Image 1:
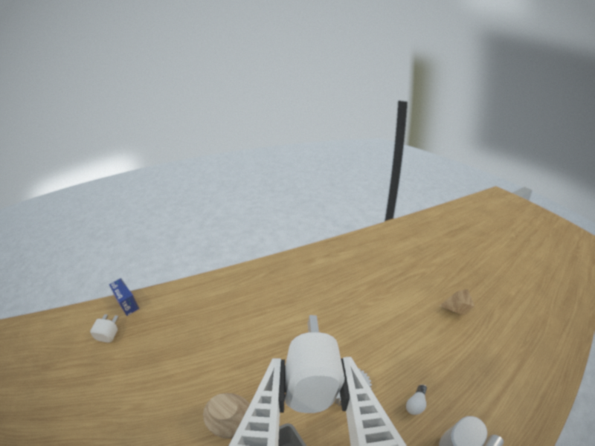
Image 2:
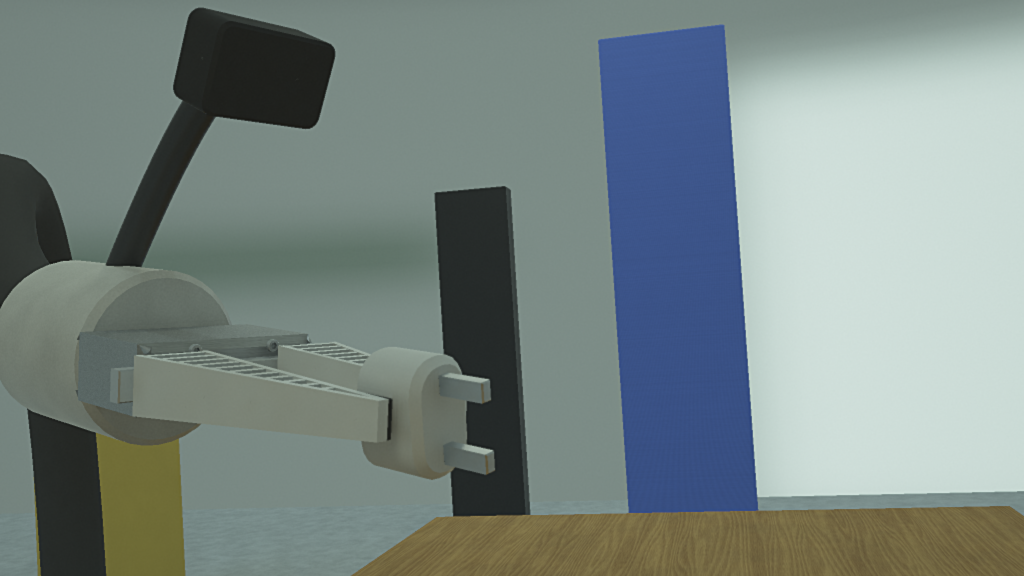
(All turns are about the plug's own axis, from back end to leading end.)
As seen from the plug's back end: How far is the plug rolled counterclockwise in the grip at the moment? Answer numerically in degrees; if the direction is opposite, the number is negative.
-9
